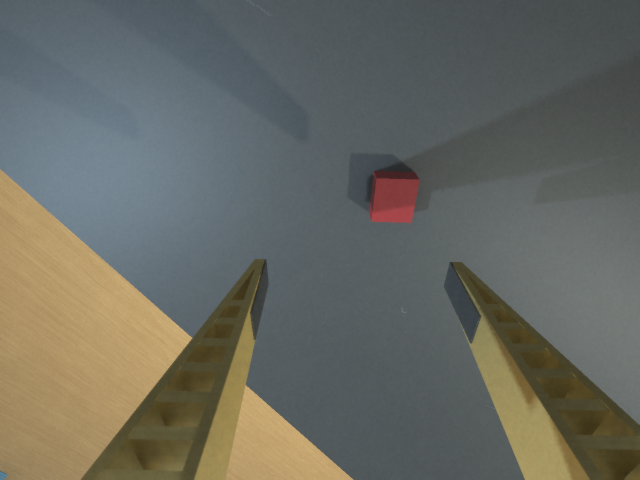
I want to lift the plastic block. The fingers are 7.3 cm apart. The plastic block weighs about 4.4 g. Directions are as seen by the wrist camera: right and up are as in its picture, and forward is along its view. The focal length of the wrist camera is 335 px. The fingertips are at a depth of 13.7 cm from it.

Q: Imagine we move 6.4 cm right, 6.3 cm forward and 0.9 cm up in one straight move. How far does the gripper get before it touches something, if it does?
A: About 7.9 cm
